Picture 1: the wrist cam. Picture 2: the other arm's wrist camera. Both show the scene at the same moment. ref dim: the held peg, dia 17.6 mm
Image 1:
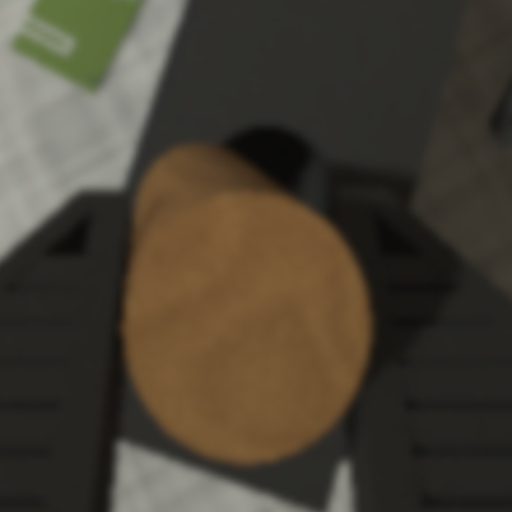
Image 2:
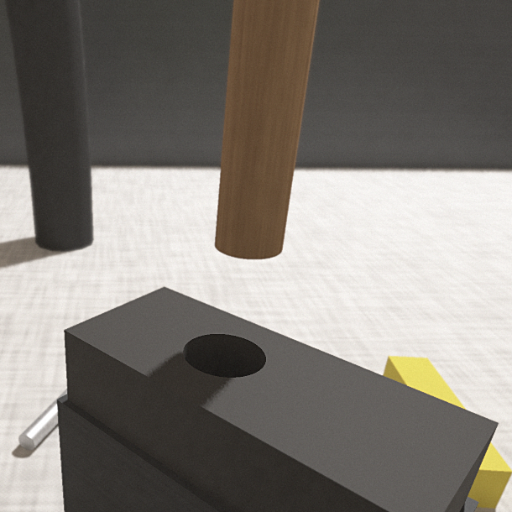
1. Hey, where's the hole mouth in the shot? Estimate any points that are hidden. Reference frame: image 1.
(267, 197)

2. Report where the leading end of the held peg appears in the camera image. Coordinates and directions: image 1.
(198, 209)

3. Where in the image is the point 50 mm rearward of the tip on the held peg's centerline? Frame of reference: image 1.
(215, 247)

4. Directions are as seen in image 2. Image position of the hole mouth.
(224, 354)

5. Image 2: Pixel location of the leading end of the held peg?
(248, 246)

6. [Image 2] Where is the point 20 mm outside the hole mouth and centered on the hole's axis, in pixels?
(231, 286)

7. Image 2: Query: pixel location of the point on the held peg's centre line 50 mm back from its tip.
(272, 28)

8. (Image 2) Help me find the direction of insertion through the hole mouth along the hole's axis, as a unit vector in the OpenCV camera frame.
[-0.02, 0.88, 0.48]

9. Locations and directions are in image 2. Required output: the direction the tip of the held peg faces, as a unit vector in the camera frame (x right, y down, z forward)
[0.00, 0.87, 0.50]

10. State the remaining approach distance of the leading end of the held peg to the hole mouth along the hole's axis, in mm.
27.0 mm

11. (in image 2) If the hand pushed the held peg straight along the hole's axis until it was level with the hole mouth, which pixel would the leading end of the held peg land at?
(237, 336)

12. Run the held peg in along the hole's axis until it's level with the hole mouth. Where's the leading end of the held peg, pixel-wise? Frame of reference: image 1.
(197, 195)

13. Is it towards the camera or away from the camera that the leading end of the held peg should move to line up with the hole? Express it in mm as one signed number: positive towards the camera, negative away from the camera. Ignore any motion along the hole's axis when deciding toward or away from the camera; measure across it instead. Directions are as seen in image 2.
10.8

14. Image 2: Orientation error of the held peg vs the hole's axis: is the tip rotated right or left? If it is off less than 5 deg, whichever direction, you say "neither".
neither

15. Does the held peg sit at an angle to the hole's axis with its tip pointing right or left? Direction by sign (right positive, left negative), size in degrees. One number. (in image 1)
-2

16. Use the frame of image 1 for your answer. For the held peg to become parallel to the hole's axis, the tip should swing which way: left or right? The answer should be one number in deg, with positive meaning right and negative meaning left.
2
